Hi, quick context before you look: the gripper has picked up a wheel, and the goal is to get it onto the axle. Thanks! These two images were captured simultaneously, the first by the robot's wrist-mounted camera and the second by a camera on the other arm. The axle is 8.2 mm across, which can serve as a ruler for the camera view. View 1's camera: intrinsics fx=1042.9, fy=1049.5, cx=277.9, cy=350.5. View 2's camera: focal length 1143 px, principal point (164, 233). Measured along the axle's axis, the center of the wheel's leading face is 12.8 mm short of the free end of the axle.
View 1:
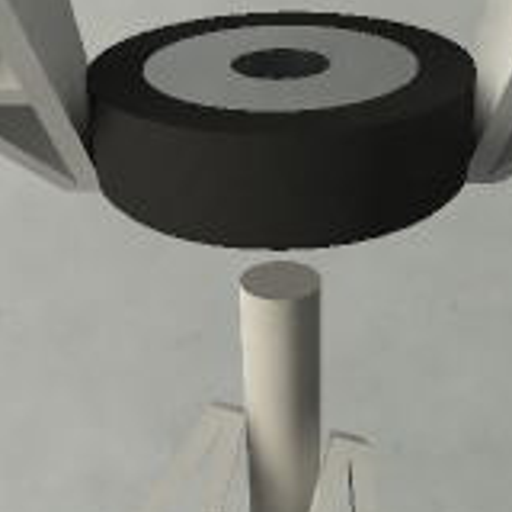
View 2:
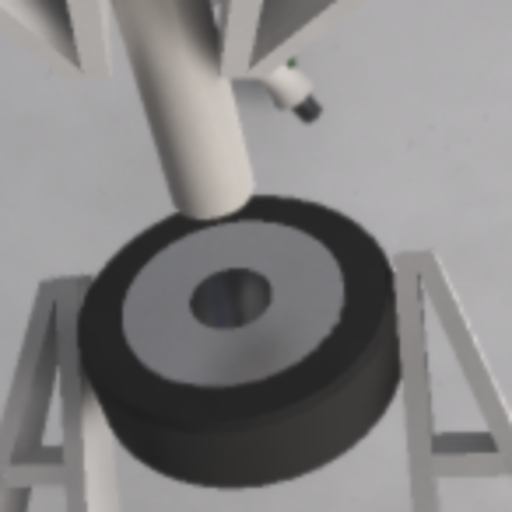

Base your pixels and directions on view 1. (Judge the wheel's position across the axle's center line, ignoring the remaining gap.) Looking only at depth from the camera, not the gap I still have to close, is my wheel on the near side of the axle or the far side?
It's on the near side.
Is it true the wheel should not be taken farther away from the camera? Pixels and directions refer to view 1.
No
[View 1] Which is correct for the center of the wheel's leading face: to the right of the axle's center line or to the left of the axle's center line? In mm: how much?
right, 0.4 mm
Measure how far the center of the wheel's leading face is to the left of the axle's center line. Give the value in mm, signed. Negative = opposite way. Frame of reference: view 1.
-0.4
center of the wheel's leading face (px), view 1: (282, 170)
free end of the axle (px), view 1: (280, 280)
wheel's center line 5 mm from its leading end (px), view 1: (281, 118)
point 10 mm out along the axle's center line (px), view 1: (278, 187)
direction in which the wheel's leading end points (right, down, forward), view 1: [0.02, 0.84, 0.54]
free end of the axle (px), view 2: (212, 190)
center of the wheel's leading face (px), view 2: (230, 297)
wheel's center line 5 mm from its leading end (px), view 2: (239, 329)
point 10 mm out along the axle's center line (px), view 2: (231, 261)
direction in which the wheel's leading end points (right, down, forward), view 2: [-0.23, -0.72, -0.66]
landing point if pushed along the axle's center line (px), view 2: (205, 208)
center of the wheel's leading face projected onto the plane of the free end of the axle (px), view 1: (284, 292)
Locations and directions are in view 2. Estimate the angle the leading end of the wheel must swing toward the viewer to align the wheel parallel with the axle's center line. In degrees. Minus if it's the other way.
0
